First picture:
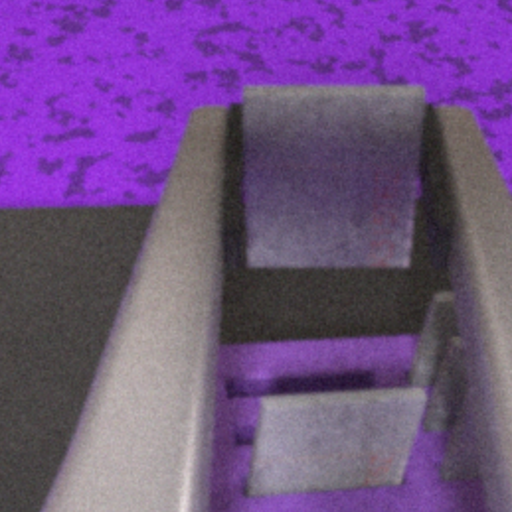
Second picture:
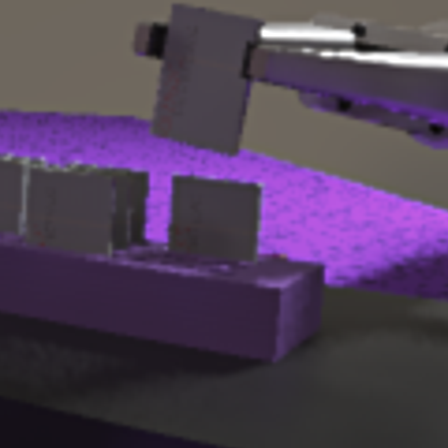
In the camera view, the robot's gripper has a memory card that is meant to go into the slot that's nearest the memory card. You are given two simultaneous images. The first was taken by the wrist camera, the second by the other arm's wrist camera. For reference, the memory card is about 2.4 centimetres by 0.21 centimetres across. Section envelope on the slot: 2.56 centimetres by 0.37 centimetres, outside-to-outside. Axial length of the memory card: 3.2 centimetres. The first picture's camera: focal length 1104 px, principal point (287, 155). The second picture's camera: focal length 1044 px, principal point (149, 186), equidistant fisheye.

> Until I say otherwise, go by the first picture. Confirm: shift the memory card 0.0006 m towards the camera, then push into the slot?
Not yet. That move goes the wrong way. Swing the memory card's rear end 7.1° right and 2.4° away from the camera, pivoting on its bottom. Twist it 10.6° counterclockwise, as seen from its rear end. Shift the memory card 0.0006 m away from the camera. Then guide it straight in.
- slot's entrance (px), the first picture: (301, 382)
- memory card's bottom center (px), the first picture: (328, 262)
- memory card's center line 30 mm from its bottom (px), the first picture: (333, 101)
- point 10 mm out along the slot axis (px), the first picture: (310, 342)
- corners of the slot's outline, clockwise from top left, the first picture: (224, 378), (372, 369), (378, 386), (227, 396)
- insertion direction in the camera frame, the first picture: [-0.13, 0.78, 0.61]
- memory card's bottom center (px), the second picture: (192, 145)
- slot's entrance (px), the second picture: (182, 265)
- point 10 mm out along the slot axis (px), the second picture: (185, 223)
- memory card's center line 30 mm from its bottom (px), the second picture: (215, 19)
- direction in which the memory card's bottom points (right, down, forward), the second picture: [-0.18, 0.97, 0.17]
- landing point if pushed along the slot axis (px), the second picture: (183, 265)
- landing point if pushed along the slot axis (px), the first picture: (302, 385)
